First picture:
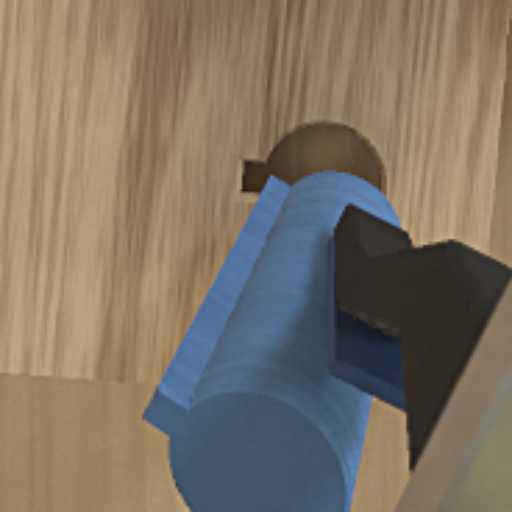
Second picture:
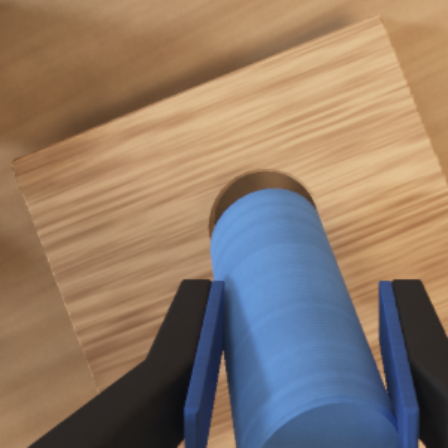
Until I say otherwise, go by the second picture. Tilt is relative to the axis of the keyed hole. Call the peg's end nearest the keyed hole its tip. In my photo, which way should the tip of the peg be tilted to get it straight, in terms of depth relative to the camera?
Away from the camera
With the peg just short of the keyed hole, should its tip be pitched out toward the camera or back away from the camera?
Back away from the camera
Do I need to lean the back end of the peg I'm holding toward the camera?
Yes.
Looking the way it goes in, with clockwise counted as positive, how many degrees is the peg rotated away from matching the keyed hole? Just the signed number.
+22
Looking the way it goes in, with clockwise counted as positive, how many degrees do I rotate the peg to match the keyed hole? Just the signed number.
-22
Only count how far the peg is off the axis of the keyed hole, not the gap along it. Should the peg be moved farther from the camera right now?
Yes
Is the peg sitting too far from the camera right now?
No
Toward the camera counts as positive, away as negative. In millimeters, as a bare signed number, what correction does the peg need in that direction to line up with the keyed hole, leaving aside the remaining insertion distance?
-3.6
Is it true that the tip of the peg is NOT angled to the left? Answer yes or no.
no
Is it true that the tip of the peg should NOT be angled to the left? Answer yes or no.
yes
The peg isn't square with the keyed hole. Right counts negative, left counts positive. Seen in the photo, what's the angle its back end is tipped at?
-14°
